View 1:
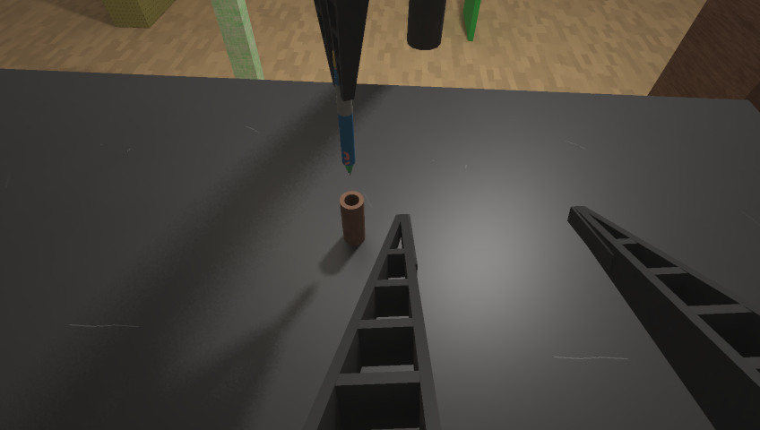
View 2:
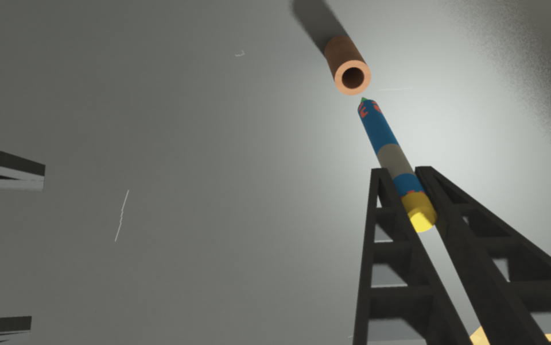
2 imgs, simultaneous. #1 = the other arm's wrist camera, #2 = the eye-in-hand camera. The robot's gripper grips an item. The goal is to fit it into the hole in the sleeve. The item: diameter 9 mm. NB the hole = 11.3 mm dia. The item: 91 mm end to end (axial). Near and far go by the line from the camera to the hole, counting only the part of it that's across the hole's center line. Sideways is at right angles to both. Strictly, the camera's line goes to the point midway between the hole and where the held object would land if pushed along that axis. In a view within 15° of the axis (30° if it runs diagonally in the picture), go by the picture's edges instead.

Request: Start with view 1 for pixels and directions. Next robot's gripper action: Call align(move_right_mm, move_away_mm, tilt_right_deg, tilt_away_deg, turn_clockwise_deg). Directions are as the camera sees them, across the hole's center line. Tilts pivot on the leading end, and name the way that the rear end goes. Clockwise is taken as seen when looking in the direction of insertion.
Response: align(0.0, -0.1, 0, 0, 0)
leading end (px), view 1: (349, 174)
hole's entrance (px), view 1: (351, 199)
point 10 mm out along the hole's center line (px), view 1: (351, 191)
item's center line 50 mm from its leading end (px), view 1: (345, 115)
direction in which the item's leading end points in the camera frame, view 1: [-0.01, 0.63, 0.77]
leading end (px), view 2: (362, 97)
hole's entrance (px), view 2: (352, 78)
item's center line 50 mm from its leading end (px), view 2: (387, 150)
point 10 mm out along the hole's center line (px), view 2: (356, 85)
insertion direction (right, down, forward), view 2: [-0.01, -0.52, 0.85]
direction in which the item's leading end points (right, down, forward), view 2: [-0.01, -0.52, 0.85]
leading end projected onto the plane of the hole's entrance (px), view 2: (353, 78)
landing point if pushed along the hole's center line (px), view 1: (351, 199)
